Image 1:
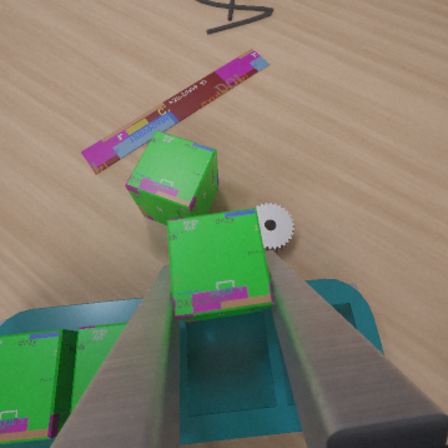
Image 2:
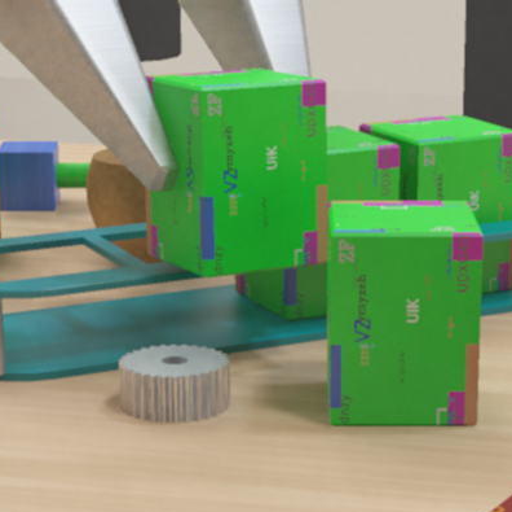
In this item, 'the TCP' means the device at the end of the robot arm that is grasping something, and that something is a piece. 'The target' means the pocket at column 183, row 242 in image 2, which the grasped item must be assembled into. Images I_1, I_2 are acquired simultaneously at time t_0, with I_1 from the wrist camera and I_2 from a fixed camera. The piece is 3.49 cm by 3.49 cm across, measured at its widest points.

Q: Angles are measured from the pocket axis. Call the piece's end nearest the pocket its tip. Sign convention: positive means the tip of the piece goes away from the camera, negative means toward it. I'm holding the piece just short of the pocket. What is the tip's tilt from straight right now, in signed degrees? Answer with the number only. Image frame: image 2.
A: -2.9

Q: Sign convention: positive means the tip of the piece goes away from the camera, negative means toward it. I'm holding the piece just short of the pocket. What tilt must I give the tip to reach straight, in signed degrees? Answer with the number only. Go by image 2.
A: 2.9

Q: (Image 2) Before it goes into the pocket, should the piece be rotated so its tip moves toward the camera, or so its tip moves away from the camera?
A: It should be rotated so its tip moves away from the camera.

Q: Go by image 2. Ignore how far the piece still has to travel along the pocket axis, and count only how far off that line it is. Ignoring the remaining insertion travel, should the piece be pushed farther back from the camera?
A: Yes.

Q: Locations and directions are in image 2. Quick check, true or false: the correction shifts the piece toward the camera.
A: False

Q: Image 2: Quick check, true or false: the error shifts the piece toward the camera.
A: True

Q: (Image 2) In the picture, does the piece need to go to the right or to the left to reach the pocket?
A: It needs to go to the left.

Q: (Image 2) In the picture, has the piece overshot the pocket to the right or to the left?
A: It has overshot to the right.

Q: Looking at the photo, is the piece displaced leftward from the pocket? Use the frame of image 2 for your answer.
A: No
